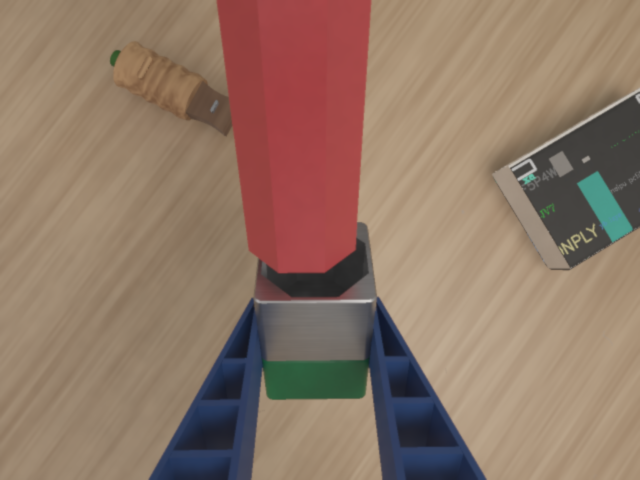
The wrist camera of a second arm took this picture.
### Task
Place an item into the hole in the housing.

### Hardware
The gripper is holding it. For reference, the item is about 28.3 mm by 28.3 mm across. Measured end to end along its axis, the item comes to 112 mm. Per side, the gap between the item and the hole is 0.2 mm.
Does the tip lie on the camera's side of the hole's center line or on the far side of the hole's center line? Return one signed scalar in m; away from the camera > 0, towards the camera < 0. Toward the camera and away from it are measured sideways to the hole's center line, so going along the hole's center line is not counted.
0.004
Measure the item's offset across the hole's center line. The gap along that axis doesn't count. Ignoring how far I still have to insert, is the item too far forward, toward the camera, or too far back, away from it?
It's too far back.
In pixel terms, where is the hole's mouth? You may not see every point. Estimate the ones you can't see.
(314, 258)
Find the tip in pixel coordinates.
(302, 238)
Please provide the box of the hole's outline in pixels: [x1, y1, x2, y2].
[261, 224, 368, 297]
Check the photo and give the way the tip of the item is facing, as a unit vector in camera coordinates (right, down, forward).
[0.00, 0.75, 0.67]
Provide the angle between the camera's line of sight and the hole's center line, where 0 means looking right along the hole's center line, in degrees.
46°
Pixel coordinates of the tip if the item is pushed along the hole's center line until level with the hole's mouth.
(302, 248)
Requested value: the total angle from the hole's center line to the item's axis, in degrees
0°
